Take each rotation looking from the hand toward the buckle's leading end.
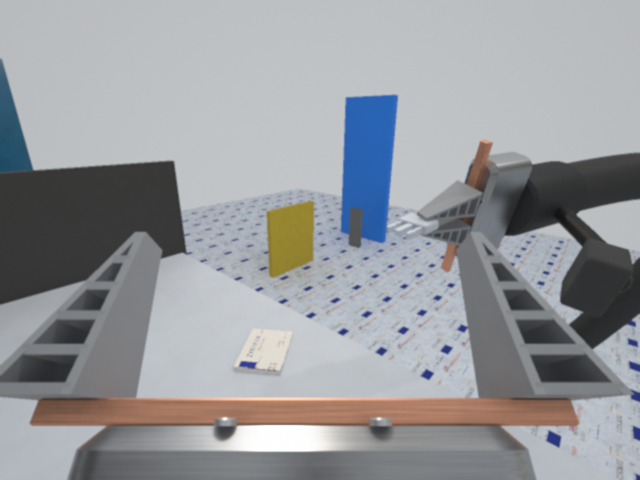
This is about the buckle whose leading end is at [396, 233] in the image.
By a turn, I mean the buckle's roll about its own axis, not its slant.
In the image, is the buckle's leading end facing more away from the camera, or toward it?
Toward

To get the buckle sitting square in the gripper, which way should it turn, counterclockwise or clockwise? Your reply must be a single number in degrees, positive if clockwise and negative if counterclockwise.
-12
